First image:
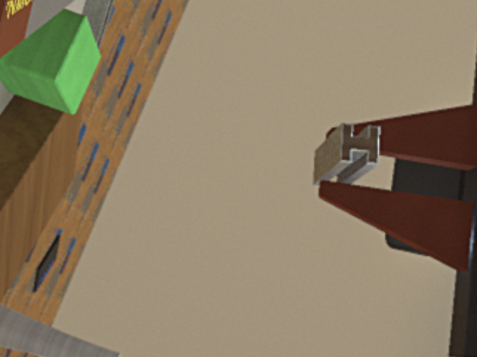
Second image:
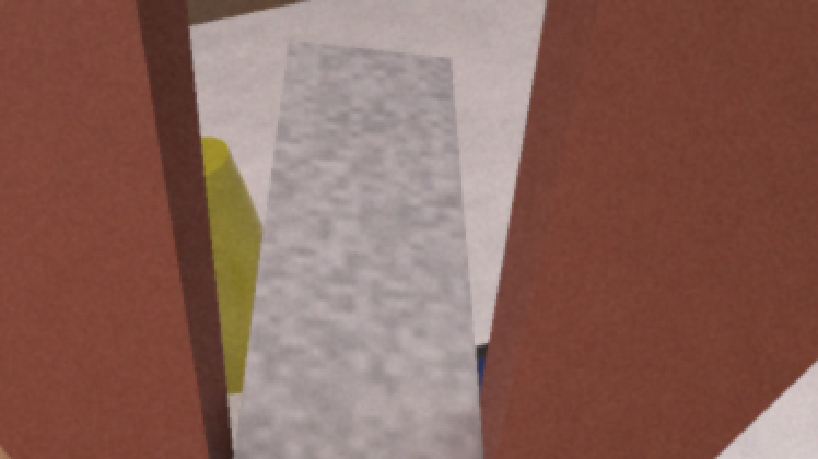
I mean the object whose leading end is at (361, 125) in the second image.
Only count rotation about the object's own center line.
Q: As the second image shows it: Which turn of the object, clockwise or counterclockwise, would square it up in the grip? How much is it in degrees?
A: 4.8 deg counterclockwise
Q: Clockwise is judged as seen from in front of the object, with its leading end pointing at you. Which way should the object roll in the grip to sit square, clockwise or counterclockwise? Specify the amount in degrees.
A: 4.8 deg clockwise
